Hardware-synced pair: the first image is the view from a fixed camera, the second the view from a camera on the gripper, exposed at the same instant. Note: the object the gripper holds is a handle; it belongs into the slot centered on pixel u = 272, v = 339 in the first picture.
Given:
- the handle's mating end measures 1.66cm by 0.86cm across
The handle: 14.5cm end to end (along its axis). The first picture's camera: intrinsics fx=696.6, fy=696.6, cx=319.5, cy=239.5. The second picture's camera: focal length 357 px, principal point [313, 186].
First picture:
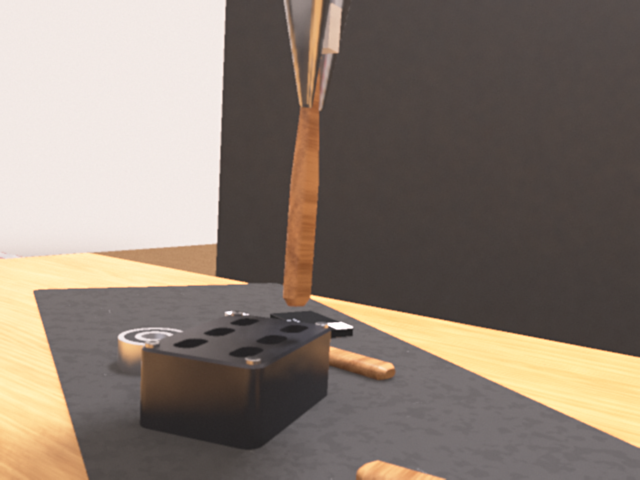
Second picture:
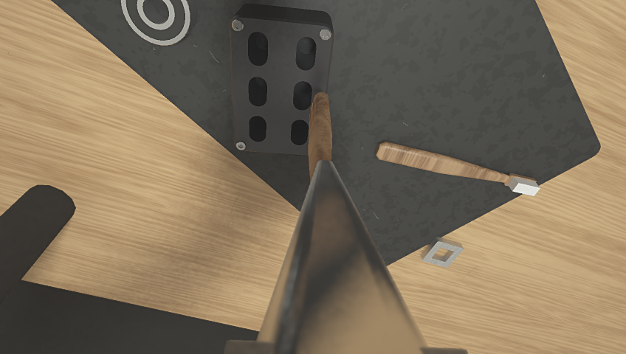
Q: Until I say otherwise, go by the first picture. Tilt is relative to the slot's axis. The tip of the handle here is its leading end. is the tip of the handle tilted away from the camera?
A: no
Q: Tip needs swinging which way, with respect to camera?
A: Away from the camera.
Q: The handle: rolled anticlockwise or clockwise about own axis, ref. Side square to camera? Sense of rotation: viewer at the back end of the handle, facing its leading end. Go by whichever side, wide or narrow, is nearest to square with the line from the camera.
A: clockwise
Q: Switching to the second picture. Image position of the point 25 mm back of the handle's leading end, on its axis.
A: [319, 117]
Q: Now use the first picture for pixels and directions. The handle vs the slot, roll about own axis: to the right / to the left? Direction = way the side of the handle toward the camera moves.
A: left
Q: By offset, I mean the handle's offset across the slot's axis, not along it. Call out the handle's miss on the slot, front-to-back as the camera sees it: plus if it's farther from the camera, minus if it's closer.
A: -1 mm
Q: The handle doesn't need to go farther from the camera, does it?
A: Yes, it does.
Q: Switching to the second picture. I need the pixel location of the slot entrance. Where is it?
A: [302, 96]
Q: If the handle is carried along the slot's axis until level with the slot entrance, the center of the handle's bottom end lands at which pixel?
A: [318, 92]
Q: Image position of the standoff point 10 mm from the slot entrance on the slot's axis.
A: [302, 102]
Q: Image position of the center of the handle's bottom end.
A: [319, 103]
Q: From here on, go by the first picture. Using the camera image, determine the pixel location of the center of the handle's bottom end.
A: [296, 305]
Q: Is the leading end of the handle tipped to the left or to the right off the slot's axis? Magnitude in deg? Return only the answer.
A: 1.4° left
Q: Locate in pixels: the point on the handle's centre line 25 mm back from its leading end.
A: [299, 254]
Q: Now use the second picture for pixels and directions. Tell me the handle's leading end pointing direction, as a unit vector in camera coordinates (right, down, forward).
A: [0.01, -0.51, 0.86]
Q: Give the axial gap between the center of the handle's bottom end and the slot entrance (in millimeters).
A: 17
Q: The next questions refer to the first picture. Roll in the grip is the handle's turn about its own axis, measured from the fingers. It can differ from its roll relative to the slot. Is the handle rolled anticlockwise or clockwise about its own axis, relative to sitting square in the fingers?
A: clockwise
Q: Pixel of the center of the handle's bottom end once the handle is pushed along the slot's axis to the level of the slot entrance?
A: [294, 341]
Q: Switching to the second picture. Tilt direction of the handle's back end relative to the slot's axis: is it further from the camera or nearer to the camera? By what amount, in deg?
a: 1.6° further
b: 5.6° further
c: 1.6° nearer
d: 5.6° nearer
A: d
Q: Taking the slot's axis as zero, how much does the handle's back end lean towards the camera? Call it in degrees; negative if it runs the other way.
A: +5.6
